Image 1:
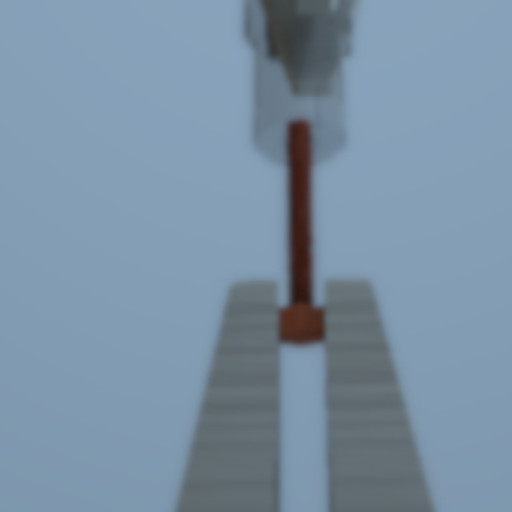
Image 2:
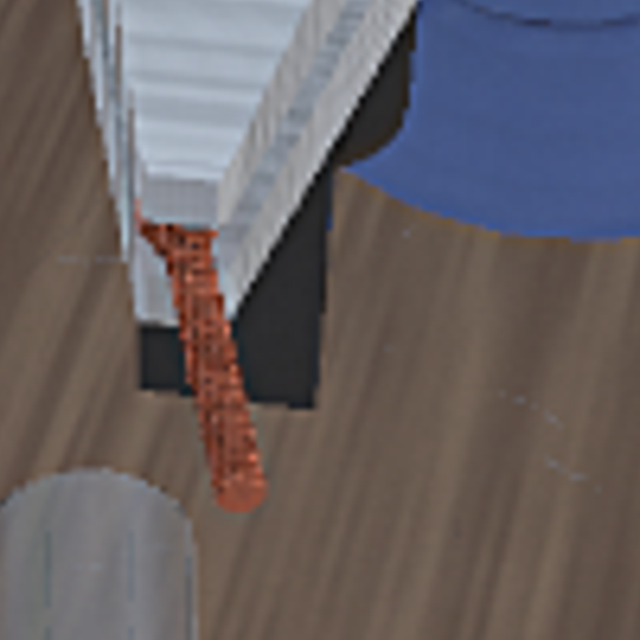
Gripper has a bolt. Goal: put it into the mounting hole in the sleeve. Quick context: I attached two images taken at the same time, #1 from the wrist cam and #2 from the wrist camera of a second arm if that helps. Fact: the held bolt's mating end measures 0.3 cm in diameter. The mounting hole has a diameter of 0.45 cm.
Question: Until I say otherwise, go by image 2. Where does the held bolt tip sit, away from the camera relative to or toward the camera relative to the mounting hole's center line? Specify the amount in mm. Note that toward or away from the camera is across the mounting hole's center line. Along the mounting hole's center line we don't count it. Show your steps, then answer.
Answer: Image 2: tip at (241, 496), mounting hole at (89, 533)
Image 1: tip at (298, 124), mounting hole at (299, 144)
Let g be the gap along the axis, d the offset away from image 2's camera, and s the offset to the right in image 2
s ≈ 8.4 mm
In image 2 it looks 1.9 mm out along the axis: 0.79 g - 0.62 d + 0.02 s = 1.9
In image 1 it looks -0.1 mm across the axis (right is positive): -1.0 d + 0.04 s = -0.1
Solving: g = 2.5 mm, d = 0.4 mm
=> Away, 0.4 mm

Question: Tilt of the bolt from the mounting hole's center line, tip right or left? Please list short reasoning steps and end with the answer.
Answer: Tip at (241, 496)
20 mm back along its center line: (183, 236)
If it were straight, that would be at (225, 233)
The difference has a component of 42.0 px left
At about 16.19 px/mm, that's 42.0 / 16.19 = 2.6 mm
Its back end leans asin(2.6 / 20) = 7° that way, so its tip points right
=> Right

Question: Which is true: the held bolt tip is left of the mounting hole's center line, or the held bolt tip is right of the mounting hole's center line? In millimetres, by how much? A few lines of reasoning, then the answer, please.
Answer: Tip at (241, 496), mounting hole at (89, 533)
Gap along the axis ≈ 2.5 mm
Pushed straight in, it lands at (244, 534)
Its miss has a component of 154.3 px right
Scale that way ≈ 18.36 px/mm
Offset = 154.3 / 18.36 = 8.4 mm
=> Right, 8.4 mm

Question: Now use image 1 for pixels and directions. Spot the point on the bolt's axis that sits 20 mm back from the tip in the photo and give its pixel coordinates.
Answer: (301, 304)

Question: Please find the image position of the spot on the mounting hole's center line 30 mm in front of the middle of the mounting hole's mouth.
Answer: (303, 402)

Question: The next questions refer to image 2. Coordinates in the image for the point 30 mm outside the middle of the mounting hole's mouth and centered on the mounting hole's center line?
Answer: (89, 148)

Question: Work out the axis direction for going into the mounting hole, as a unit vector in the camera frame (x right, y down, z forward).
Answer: [0.00, 0.57, -0.82]

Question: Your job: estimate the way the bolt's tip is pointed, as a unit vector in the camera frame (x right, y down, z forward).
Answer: [0.13, 0.56, -0.82]

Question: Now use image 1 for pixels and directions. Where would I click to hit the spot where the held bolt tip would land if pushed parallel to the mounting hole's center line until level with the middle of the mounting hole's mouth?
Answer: (298, 105)

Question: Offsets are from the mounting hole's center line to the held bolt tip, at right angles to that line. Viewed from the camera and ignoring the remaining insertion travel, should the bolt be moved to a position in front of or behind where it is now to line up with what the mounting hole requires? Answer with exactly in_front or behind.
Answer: behind

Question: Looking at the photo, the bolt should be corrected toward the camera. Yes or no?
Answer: No

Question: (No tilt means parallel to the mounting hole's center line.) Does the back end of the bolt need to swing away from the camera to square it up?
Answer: No

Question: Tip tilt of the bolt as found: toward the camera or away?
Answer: As found, the tip is tilted 7° toward the camera.
